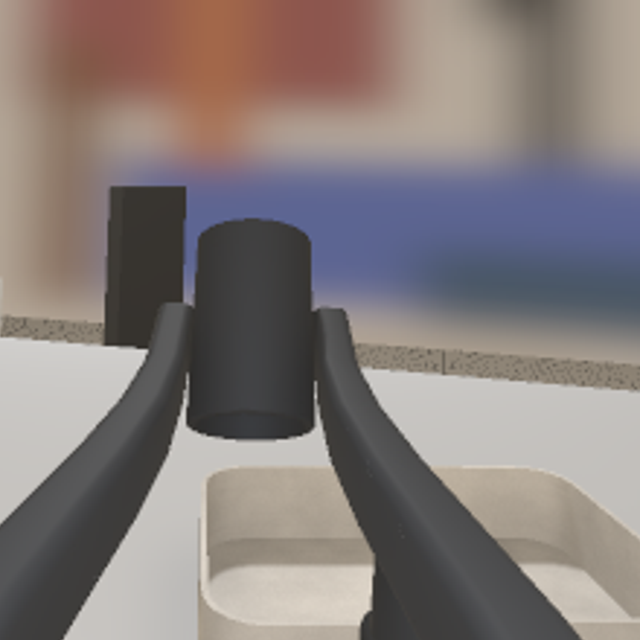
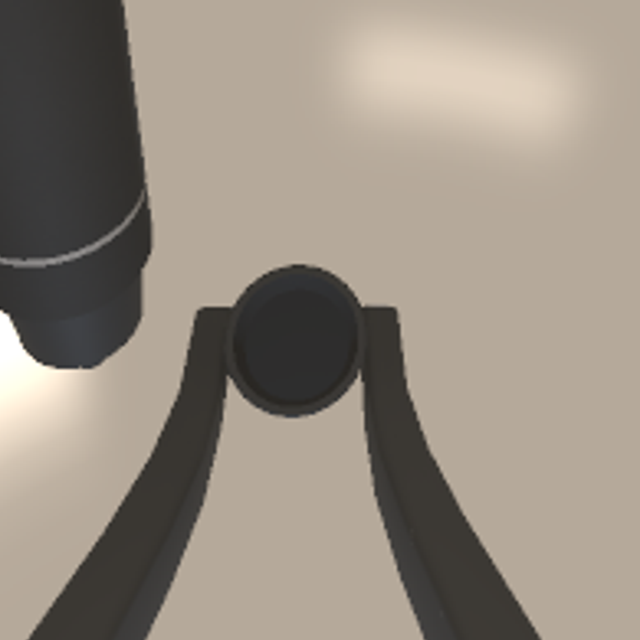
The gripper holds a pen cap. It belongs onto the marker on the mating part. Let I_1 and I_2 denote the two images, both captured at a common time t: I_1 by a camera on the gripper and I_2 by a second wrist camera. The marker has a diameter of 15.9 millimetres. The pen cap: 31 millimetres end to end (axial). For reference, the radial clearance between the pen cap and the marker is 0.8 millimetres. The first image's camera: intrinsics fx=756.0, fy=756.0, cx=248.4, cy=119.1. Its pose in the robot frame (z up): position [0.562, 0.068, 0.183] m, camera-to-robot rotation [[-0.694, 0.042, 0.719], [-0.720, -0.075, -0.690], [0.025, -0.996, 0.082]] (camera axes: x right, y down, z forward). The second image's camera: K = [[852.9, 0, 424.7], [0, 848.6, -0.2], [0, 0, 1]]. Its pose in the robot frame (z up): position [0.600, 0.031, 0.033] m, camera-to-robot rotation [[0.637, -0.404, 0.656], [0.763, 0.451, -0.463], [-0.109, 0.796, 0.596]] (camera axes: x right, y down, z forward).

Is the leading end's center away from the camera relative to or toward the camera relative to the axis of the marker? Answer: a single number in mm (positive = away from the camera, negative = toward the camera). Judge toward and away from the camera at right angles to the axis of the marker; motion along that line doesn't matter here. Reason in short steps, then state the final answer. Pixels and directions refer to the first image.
The first image: leading end at (250, 427), marker at (425, 482)
The second image: leading end at (296, 338), marker at (90, 351)
Let g be the gap along the axis, d the offset away from the first image's camera, and s the offset to the right in the first image
s ≈ -26.4 mm
In the first image it looks 5.0 mm out along the axis: 0.94 g + 0.34 d + 0.04 s = 5.0
In the second image it looks 7.8 mm out along the axis: 0.54 g - 0.81 d - 0.24 s = 7.8
Solving: g = 5.7 mm, d = 2.0 mm
=> 2.0
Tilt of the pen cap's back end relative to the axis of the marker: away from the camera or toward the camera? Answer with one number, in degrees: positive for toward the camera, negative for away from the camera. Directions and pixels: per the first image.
-29
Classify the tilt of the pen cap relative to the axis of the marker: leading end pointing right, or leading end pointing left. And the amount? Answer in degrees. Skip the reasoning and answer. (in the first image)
3° right
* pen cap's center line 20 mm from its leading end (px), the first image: (252, 303)
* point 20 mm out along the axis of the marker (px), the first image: (426, 344)
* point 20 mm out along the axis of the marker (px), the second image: (108, 428)
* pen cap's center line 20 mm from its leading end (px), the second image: (297, 342)
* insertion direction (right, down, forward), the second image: [0.11, -0.80, -0.60]
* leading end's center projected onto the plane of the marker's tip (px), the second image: (297, 315)
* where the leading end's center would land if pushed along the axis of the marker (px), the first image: (249, 464)
